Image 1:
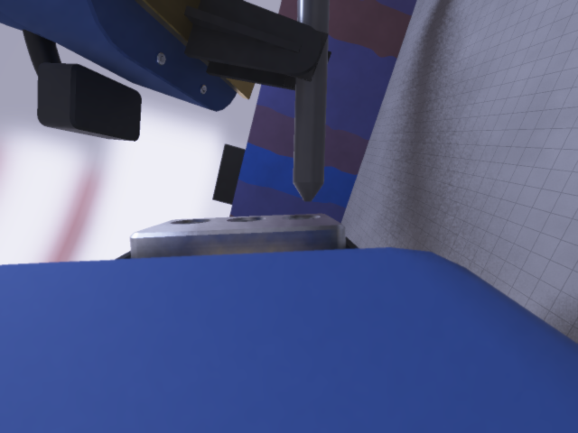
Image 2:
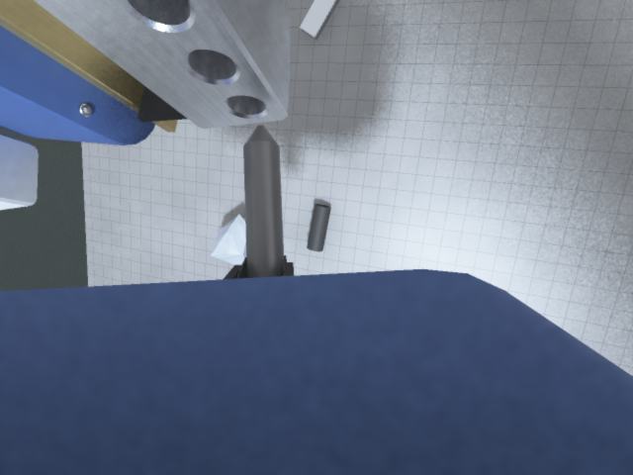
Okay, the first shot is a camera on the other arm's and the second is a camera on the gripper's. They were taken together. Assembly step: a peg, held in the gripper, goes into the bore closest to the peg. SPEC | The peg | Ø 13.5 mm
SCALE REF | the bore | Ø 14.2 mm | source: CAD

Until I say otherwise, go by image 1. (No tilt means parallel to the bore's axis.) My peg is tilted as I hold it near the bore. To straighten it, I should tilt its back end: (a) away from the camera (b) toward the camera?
b
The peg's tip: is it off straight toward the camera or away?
Toward, by 3°.
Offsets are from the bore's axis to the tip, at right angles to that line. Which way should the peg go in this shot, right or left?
It should go left.
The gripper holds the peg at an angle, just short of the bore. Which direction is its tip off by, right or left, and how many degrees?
Left, 3 degrees
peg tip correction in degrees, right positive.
3
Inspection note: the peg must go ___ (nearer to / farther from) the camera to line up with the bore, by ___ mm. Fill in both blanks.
Nearer to, 5 mm
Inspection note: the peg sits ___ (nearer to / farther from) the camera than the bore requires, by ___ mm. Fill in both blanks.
Farther from, 5 mm
